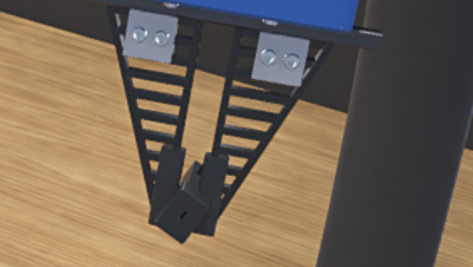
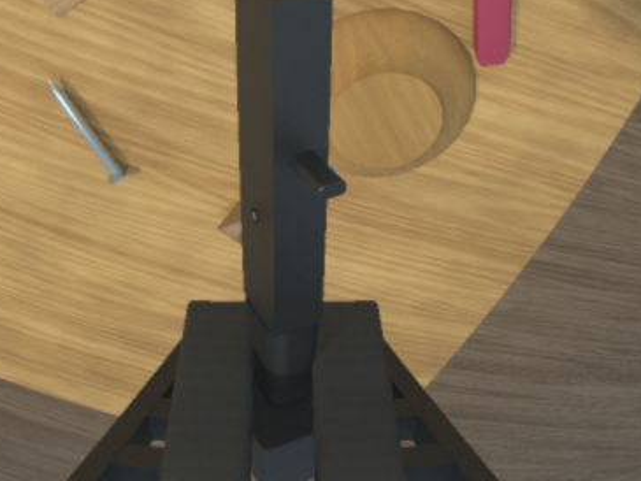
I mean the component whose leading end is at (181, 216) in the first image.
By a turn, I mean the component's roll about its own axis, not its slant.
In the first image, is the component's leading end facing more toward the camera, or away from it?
toward

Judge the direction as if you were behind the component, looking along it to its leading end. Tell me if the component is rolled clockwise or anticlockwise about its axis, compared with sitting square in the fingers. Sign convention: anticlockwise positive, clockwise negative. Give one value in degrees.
25.6

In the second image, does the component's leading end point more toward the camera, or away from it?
away
